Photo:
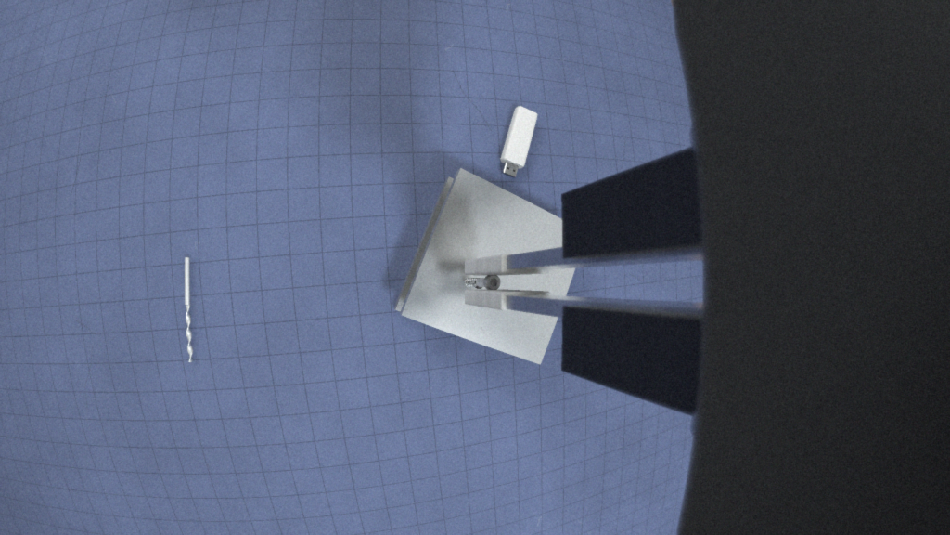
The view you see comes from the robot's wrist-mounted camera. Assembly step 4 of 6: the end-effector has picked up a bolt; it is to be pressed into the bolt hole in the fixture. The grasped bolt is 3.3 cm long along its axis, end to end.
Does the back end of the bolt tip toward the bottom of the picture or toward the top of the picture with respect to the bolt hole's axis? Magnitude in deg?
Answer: up, 2.7°
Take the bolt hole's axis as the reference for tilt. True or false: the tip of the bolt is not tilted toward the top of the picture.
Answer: True
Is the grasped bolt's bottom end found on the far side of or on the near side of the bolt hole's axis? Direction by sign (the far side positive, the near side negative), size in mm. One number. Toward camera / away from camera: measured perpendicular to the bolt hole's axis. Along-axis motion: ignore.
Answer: -5.6
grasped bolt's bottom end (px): [467, 282]
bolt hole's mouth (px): [479, 283]
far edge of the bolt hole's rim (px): [484, 284]
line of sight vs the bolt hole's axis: 19.4°
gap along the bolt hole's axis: 0.2 mm
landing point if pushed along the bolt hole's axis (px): [467, 282]
